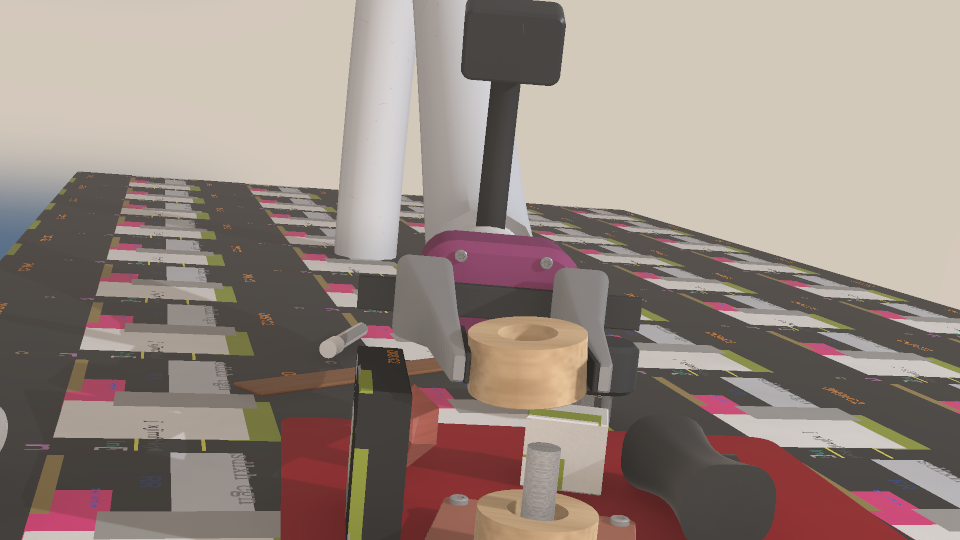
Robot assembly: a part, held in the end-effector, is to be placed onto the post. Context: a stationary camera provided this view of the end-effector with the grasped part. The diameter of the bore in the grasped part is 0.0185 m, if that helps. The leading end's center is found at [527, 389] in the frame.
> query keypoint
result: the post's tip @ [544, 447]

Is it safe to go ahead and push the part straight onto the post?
Not yet. Swing the part's top 4.5° to the right and 5.7° further from the camera, pivoting on its leading end. Move the part 6.9 mm to the right and 15.8 mm nearer to the camera. Then guide it straight on.
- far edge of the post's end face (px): [544, 442]
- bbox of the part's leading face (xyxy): [467, 371, 586, 410]
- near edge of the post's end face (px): [543, 451]
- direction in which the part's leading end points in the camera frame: [-0.01, 0.97, 0.23]
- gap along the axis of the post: 12.9 mm
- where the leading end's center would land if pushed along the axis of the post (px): [522, 430]
